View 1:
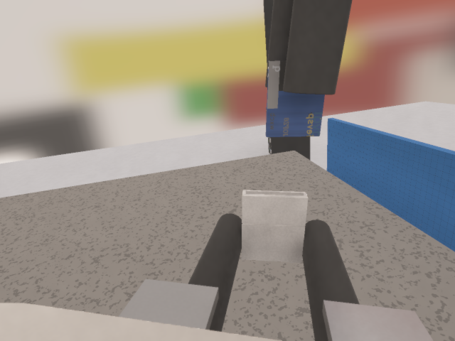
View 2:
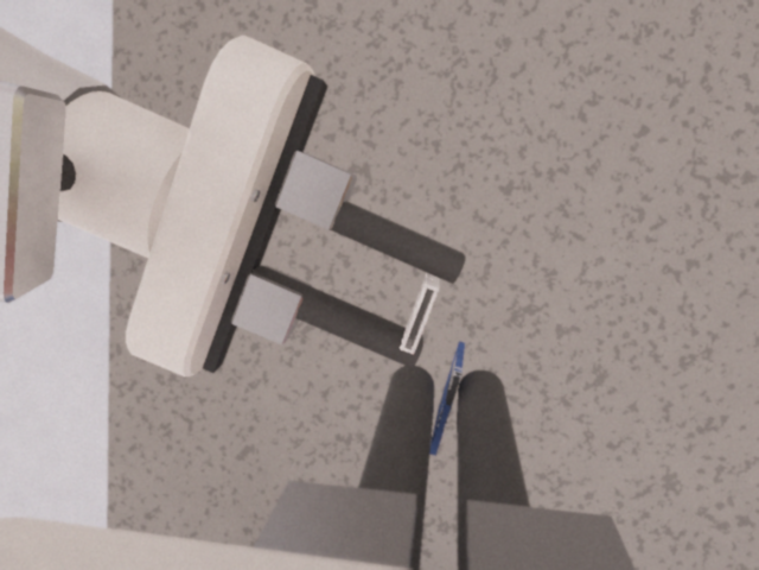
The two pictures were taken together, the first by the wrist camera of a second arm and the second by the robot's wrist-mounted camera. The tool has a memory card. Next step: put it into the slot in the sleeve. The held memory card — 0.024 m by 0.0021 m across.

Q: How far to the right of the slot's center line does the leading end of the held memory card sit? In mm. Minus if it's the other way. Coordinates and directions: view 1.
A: 6
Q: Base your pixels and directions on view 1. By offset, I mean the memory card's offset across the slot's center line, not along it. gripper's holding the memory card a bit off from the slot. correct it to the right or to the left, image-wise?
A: to the left
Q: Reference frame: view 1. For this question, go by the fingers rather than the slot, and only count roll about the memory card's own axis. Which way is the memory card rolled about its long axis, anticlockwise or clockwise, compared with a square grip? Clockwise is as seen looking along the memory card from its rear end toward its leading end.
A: Clockwise
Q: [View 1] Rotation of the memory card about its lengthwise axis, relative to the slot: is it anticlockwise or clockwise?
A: Anticlockwise
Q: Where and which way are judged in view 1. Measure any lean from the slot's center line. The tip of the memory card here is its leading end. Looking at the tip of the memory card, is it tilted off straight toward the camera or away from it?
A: Away
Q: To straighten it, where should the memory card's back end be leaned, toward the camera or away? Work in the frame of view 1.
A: It should be leaned away from the camera.
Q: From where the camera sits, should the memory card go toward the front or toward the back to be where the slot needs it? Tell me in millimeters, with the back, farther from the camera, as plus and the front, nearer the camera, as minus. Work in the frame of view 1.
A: -16 mm
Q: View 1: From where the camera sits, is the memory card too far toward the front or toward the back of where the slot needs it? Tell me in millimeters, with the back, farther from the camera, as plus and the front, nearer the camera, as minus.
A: +16 mm
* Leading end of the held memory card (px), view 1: (292, 136)
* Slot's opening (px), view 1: (274, 193)
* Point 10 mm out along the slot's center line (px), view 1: (275, 171)
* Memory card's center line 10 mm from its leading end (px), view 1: (294, 114)
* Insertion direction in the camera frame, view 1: [0.01, 0.94, 0.35]
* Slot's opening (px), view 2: (419, 319)
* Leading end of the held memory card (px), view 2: (451, 374)
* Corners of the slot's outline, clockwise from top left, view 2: (427, 287), (434, 290), (411, 350), (404, 347)
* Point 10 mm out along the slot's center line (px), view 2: (417, 327)
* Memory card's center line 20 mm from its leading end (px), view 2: (447, 398)
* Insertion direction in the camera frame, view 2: [0.14, -0.19, 0.97]
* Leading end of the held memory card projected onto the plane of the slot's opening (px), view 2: (450, 353)
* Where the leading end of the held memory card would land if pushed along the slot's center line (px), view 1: (289, 179)
